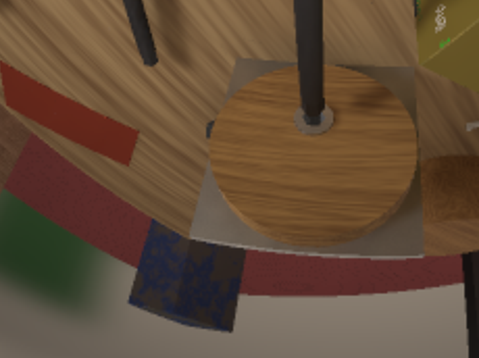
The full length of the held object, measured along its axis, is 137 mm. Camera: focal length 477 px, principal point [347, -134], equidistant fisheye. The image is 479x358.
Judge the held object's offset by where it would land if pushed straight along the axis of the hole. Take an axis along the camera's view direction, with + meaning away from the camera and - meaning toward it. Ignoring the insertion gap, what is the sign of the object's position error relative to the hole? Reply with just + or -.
-
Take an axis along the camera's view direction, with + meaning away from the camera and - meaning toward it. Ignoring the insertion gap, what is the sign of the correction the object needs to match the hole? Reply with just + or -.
+
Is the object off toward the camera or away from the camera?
toward the camera
